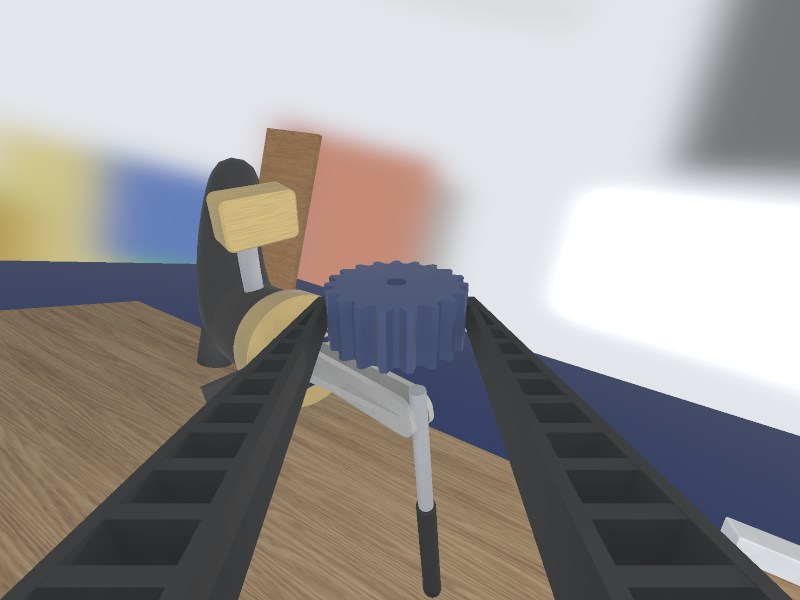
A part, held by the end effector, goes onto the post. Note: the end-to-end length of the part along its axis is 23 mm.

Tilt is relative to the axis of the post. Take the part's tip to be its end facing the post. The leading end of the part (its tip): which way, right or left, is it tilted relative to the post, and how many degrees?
Left, 5°
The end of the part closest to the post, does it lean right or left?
It leans left.
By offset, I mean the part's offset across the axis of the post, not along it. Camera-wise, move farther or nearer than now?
Nearer
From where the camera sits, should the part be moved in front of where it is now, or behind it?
in front
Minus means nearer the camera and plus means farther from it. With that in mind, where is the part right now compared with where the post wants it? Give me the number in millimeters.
+1.9 mm
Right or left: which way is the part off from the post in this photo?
It's off to the left.
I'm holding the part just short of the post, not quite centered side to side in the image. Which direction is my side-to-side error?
Leftward.
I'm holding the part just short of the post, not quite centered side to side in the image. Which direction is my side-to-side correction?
Rightward.
